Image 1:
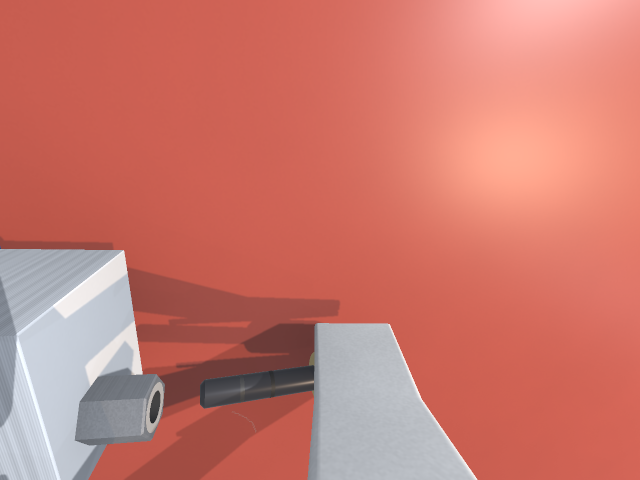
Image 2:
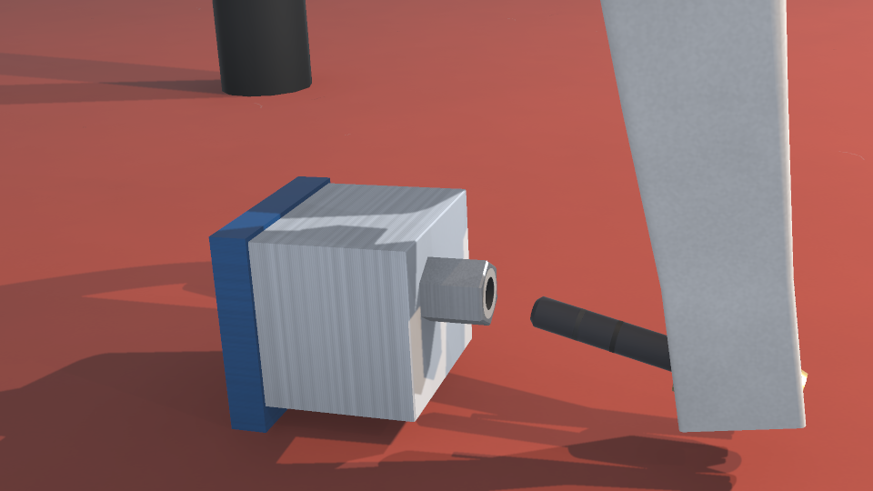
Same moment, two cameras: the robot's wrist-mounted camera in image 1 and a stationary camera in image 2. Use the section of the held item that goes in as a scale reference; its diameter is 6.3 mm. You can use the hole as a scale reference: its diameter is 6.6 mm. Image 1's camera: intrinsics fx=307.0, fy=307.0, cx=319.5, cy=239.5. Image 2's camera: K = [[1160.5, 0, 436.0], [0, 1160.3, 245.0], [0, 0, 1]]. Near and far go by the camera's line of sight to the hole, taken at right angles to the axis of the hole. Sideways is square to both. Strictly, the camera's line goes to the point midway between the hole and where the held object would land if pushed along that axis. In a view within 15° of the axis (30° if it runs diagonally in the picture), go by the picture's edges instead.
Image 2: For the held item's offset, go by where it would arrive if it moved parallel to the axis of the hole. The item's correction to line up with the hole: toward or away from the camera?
Toward
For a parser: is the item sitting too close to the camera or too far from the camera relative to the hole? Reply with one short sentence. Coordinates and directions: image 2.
It is too far from the camera.
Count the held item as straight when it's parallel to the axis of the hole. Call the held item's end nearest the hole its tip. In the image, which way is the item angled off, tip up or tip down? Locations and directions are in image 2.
Tip up
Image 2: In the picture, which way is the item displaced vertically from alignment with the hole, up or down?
Down
